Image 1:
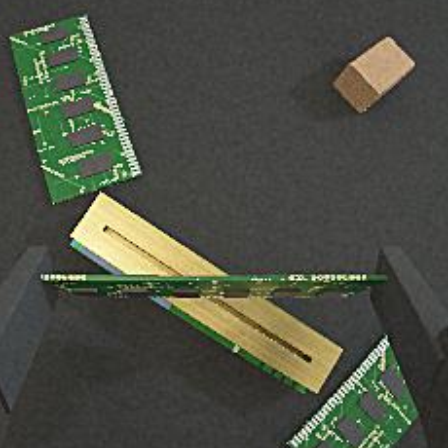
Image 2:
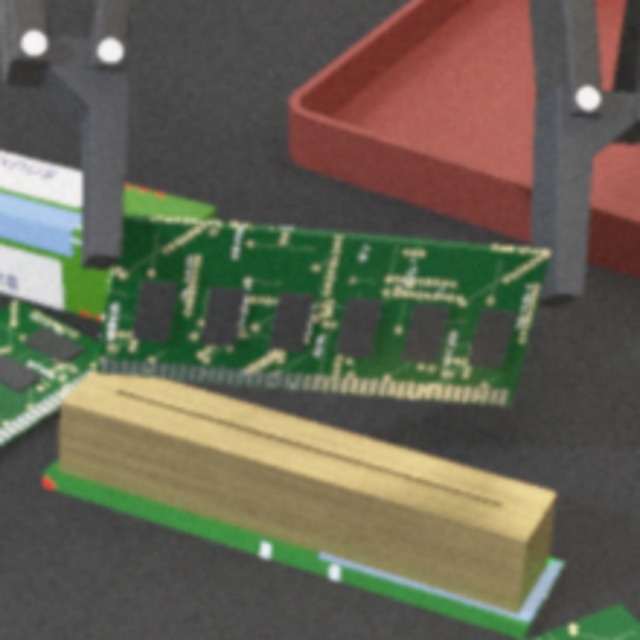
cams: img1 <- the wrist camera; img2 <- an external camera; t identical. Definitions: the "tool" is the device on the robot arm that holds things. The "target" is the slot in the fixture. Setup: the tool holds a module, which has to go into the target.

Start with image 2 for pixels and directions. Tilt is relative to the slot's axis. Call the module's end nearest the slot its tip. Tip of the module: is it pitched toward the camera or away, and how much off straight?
Away, 3.7°
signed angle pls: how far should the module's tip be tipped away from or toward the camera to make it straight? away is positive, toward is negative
-3.7°
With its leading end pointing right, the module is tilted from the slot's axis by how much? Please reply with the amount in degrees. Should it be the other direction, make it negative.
-7.5
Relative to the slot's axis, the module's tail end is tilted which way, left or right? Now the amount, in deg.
right, 7.5 degrees
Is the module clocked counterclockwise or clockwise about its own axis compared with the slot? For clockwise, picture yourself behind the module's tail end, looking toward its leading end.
counterclockwise
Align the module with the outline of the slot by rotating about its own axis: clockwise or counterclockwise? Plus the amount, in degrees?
clockwise, 32.2 degrees
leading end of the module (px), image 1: (214, 295)
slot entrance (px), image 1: (209, 296)
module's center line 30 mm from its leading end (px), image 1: (214, 282)
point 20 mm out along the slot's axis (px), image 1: (216, 295)
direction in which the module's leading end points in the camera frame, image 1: [0.00, 0.20, 0.98]
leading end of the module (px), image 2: (305, 388)
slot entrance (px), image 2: (302, 445)
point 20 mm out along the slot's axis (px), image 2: (307, 362)
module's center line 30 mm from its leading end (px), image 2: (332, 266)
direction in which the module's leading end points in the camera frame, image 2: [-0.16, 0.88, 0.46]
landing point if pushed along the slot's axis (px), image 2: (302, 445)
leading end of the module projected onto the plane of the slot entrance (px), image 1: (209, 296)
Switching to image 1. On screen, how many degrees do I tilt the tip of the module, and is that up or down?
5.0°, up
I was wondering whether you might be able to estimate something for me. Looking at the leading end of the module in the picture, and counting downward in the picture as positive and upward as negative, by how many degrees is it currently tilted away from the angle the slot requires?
+5.0°
